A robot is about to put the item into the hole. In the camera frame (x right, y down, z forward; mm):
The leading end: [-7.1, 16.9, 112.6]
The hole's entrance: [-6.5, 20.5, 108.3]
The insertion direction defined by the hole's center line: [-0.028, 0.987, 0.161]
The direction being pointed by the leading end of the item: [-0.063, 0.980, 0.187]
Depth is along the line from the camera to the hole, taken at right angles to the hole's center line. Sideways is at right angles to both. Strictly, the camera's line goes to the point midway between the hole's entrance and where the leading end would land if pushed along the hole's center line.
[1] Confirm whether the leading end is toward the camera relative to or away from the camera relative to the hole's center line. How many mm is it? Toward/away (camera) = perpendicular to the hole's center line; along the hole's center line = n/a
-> Away, 4.9 mm
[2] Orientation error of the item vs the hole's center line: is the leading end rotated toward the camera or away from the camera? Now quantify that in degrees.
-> Away, 2°
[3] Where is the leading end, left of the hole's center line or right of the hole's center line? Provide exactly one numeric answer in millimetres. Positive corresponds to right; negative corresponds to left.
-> -0.5
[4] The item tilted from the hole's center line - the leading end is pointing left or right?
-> Left
